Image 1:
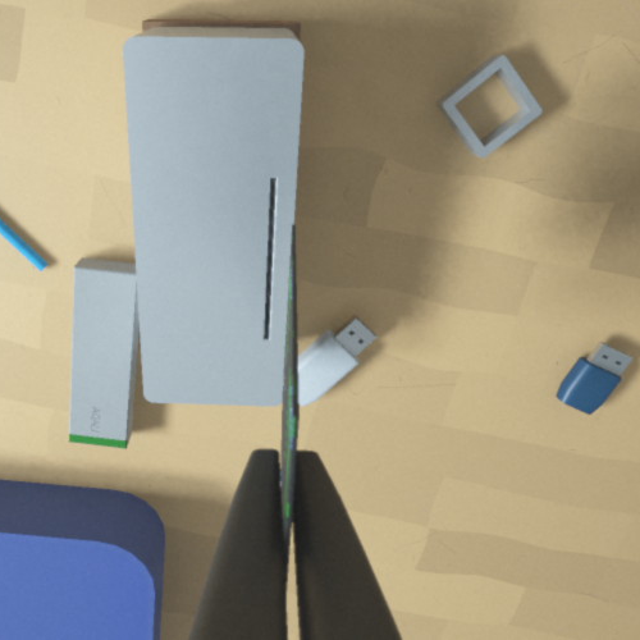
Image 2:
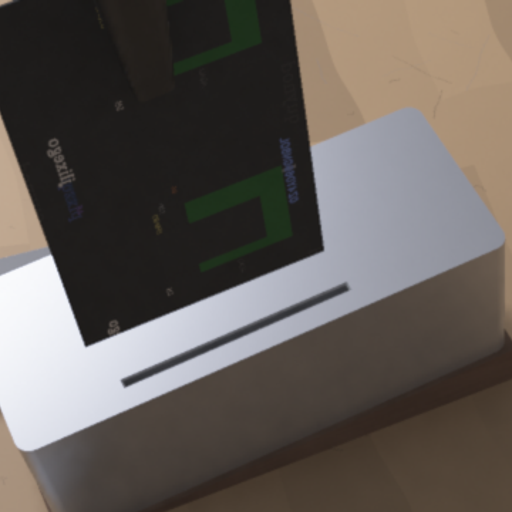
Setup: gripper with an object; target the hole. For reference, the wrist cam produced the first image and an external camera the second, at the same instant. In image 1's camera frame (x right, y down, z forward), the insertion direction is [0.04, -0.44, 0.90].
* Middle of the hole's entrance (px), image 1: [269, 264]
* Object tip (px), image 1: [288, 316]
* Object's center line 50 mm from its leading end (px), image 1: [287, 422]
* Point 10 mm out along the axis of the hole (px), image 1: [270, 277]
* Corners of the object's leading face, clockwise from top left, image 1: [291, 229], [295, 229], [285, 392], [282, 392]
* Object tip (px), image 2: [206, 297]
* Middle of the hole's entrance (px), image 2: [236, 334]
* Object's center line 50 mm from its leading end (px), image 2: [163, 123]
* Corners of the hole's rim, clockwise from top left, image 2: [125, 379], [343, 284], [346, 290], [127, 385]
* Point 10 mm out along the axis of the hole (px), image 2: [230, 308]
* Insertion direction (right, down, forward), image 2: [0.11, 0.52, 0.84]
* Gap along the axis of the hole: 23.8 mm
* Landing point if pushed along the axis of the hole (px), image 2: [223, 360]
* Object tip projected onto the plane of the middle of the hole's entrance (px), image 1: [285, 280]

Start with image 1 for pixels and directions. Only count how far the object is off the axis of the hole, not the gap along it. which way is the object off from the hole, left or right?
right

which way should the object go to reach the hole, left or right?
left

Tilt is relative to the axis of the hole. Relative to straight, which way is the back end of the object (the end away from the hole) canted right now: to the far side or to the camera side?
Camera side

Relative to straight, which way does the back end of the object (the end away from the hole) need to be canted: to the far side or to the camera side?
Far side

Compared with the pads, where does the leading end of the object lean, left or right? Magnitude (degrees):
Right, 3 degrees

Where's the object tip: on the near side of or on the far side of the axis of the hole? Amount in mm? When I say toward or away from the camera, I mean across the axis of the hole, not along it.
Far side, 5.9 mm

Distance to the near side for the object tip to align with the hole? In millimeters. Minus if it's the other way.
5.9

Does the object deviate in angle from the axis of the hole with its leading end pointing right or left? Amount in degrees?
Right, 3 degrees

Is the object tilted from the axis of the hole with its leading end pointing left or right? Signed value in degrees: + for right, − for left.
3

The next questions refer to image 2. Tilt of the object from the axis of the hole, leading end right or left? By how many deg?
Left, 1 degree

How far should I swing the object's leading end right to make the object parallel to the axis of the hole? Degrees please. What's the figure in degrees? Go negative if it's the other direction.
1
